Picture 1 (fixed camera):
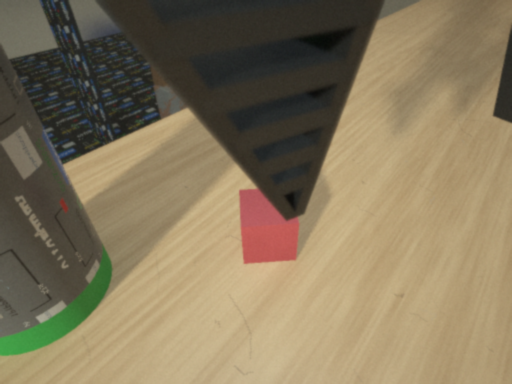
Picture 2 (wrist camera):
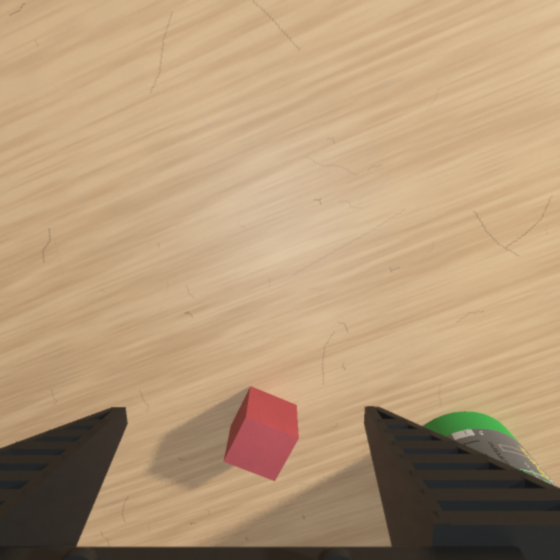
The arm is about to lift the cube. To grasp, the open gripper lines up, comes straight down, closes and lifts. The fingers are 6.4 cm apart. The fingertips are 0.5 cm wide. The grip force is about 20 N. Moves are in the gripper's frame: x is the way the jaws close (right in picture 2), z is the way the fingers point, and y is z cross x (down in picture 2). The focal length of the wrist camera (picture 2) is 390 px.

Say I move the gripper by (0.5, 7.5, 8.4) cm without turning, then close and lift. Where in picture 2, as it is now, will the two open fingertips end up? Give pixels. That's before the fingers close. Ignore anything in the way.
(211, 442) and (332, 442)

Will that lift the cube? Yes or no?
Yes
